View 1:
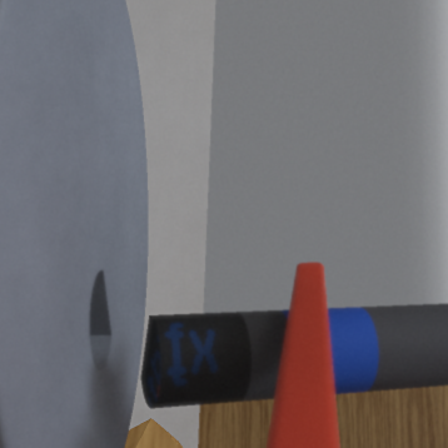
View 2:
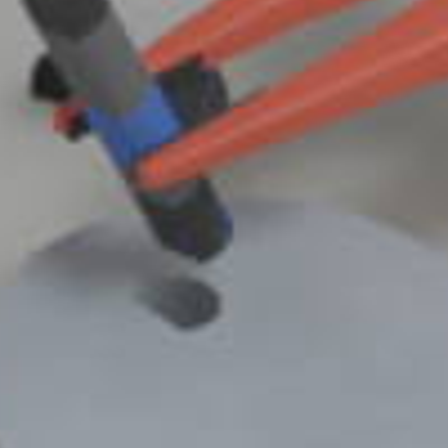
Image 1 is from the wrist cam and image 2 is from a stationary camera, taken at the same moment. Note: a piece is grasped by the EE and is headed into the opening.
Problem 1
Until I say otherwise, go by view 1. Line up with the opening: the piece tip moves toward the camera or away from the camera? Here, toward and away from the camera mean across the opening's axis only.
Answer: away
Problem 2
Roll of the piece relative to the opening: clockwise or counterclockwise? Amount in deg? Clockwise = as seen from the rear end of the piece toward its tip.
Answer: 0 degrees
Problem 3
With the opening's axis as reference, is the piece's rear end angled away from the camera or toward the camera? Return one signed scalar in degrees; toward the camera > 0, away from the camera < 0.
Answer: -24
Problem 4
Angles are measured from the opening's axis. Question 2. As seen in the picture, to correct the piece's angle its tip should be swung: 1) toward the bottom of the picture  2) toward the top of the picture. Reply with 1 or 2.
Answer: 2
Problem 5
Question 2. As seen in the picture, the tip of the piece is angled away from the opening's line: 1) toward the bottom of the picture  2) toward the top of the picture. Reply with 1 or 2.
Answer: 1
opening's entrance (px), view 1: (101, 319)
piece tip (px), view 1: (150, 361)
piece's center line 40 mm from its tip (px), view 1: (408, 346)
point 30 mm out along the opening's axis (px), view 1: (311, 315)
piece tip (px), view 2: (196, 239)
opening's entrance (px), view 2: (177, 303)
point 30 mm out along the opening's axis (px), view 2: (177, 146)
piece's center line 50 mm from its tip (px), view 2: (66, 9)
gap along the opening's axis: 7.8 mm
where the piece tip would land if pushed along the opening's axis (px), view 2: (196, 279)
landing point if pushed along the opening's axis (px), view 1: (93, 362)
